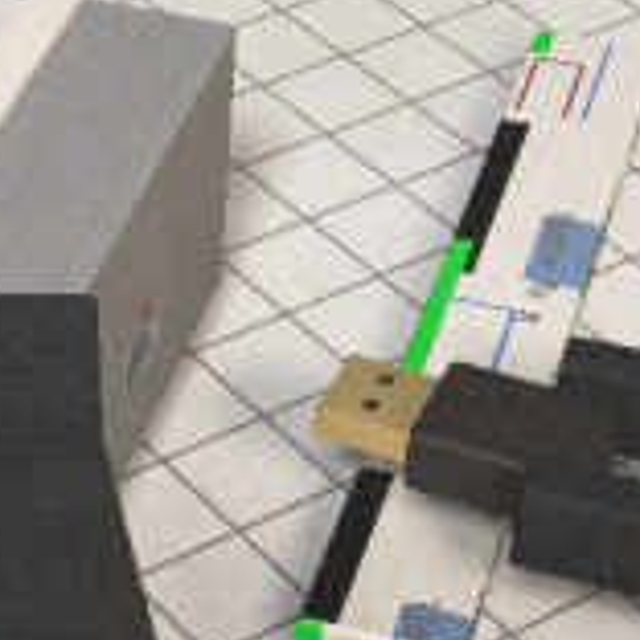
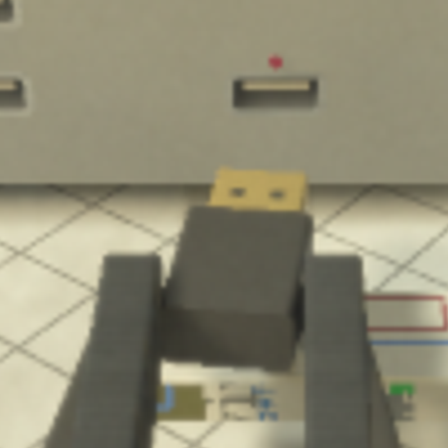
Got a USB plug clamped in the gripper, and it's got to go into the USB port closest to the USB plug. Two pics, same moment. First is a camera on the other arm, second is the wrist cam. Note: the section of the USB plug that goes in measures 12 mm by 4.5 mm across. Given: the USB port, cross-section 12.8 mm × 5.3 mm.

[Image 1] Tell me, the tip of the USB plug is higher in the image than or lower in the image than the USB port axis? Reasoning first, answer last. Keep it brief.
Tip at [332, 393], USB port at [143, 343]
Gap along the axis ≈ 24.1 mm
Pushed straight in, it lands at [139, 351]
Its miss has a component of 8.6 px down in the image
Scale that way ≈ 8.14 px/mm
Offset = 8.6 / 8.14 = 1.1 mm
Answer: Lower

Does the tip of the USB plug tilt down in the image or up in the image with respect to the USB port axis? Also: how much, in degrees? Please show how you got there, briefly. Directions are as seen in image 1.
Tip at [332, 393]
20 mm back along its center line: [492, 441]
If it were straight, that would be at [497, 429]
The difference has a component of 12.1 px down in the image
At about 8.47 px/mm, that's 12.1 / 8.47 = 1.4 mm
Its tail end leans asin(1.4 / 20) = 4° that way, so its tip points up in the image
Answer: 4° up

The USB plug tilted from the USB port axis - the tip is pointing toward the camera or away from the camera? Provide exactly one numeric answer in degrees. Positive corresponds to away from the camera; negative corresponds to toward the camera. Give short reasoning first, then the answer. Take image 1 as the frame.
If it were straight, the USB plug would be seen about 81° from end-on
It's seen about 77° from end-on
Its tail end leans 81 - 77 = 4° toward the camera, so its tip points away from the camera
Answer: +4

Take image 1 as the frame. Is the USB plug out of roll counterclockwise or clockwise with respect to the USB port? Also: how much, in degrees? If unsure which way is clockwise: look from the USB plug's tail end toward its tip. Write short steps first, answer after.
Across its tip, its midline runs from [330, 408] to [333, 379]
Matched to the USB port, that would run from [330, 408] to [333, 379]
So it's rolled about 0°
Answer: 0°
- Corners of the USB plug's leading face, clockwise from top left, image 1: [351, 351], [348, 380], [312, 436], [315, 407]
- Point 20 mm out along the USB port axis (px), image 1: [302, 378]
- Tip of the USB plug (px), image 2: [263, 184]
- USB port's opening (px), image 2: [275, 93]
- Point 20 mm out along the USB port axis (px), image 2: [274, 166]
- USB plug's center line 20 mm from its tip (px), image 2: [242, 272]
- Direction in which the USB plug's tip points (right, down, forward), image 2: [0.11, -0.62, 0.78]
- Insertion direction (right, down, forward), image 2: [0.00, -0.62, 0.78]
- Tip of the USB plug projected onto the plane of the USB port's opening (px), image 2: [266, 95]

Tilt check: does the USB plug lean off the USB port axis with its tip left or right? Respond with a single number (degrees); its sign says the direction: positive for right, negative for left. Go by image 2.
+6
